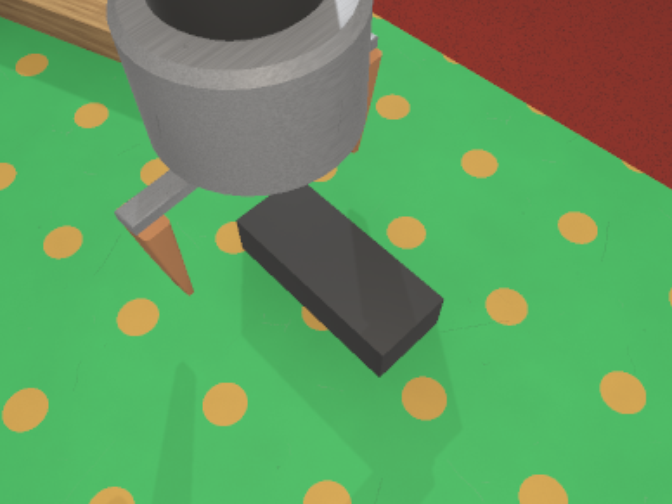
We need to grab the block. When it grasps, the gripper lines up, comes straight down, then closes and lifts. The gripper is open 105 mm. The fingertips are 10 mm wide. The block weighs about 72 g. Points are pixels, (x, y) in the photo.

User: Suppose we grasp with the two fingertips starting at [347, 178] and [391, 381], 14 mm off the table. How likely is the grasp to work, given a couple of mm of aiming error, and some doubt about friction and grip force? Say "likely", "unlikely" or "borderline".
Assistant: likely
